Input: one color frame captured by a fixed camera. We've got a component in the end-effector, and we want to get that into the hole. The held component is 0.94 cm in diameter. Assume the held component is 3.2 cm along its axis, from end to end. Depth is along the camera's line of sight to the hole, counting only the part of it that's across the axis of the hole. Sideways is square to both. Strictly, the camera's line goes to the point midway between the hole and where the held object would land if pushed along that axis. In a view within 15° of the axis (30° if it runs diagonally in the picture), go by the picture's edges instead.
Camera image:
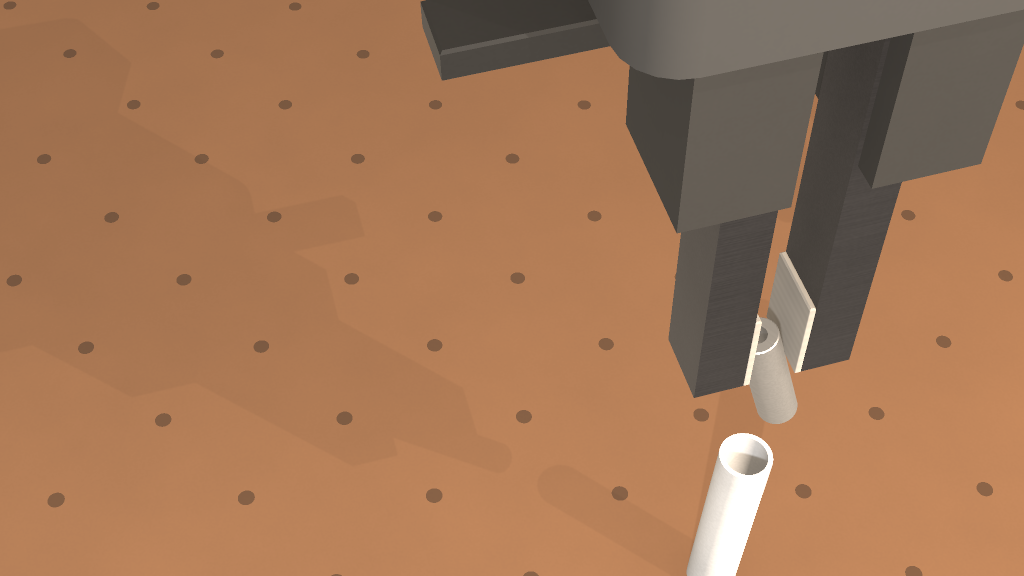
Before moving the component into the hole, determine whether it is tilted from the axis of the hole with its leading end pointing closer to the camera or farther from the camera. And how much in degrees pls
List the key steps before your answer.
Leading end at [777, 406]
20 mm back along its center line: [764, 362]
If it were straight, that would be at [793, 355]
The difference has a component of 12.3 px closer to the camera
At about 3.59 px/mm, that's 12.3 / 3.59 = 3.4 mm
Its top leans asin(3.4 / 20) = 10° that way, so its leading end points farther from the camera
=> farther, 10°
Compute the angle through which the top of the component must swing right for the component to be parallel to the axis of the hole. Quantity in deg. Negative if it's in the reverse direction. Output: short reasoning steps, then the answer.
Leading end at [777, 406]
20 mm back along its center line: [764, 362]
If it were straight, that would be at [793, 355]
The difference has a component of 24.9 px left
At about 4.63 px/mm, that's 24.9 / 4.63 = 5.4 mm
Its top leans asin(5.4 / 20) = 16° that way, so its leading end points right
=> 16
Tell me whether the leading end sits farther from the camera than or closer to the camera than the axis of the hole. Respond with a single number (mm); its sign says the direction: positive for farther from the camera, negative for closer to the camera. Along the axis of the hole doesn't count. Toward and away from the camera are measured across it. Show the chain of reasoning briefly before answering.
Leading end at [777, 406], hole at [746, 455]
Gap along the axis ≈ 28.6 mm
Pushed straight in, it lands at [756, 470]
Its miss has a component of 11.0 px closer to the camera
Scale that way ≈ 3.37 px/mm
Offset = 11.0 / 3.37 = 3.3 mm
=> -3.3
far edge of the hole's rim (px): [751, 438]
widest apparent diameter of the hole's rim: 45 px
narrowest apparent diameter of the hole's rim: 36 px
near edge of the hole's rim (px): [740, 473]
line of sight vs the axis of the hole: 34°
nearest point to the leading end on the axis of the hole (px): [766, 390]
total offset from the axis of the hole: 4.7 mm
